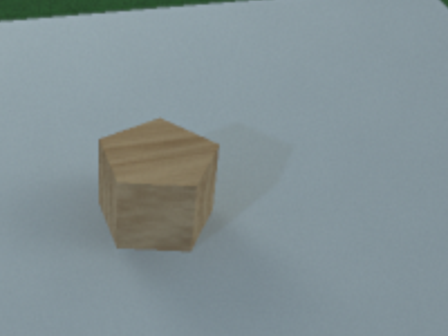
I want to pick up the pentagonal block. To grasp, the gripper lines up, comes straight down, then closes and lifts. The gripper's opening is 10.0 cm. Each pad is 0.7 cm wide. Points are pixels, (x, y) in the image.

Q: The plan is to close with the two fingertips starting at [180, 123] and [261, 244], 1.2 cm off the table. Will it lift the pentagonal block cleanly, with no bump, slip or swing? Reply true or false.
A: false
